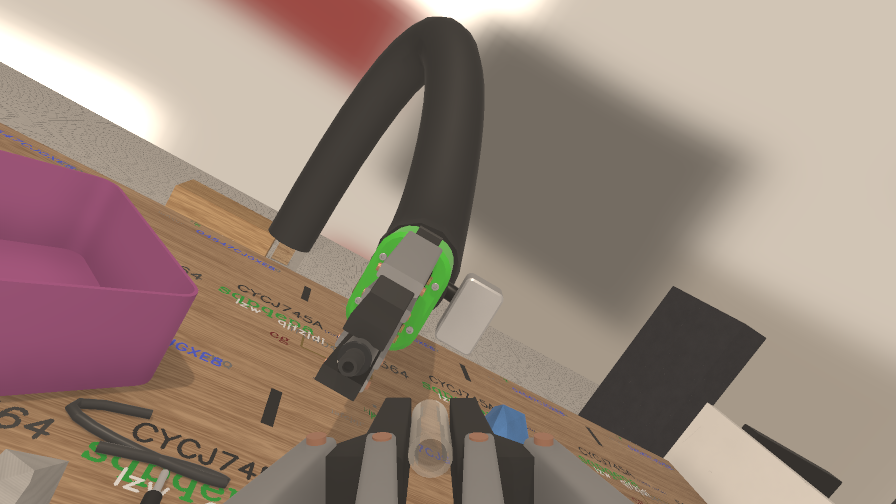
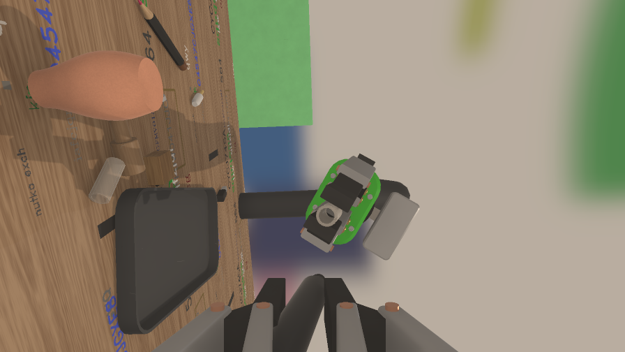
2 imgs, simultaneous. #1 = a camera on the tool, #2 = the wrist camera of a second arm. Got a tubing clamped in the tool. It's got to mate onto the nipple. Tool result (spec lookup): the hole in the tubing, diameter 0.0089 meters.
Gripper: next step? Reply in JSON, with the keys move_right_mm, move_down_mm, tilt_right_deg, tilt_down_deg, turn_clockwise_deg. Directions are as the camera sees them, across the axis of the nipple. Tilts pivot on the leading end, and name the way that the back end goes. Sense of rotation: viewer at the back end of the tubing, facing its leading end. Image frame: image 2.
{"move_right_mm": -2.4, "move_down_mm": 32.7, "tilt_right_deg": 0, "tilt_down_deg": 0, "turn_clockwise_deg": 0}
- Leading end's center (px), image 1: (429,417)
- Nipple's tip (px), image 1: (347,367)
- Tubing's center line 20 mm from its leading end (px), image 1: (430,439)
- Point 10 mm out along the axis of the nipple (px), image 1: (343,373)
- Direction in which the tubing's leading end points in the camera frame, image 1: [-0.02, 0.01, 1.00]
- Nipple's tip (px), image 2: (319,280)
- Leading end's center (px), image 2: (326,215)
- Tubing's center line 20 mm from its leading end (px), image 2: (330,212)
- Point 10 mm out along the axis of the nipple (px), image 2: (322,274)
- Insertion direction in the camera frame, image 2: [-0.20, 0.00, -0.98]
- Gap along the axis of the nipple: 11.7 mm
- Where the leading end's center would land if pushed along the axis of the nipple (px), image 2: (323,218)
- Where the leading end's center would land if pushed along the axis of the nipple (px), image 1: (429,406)

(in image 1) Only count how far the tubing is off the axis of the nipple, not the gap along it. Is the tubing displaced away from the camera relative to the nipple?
Yes

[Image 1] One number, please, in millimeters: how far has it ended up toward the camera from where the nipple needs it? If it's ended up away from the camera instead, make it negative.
-5.1 mm
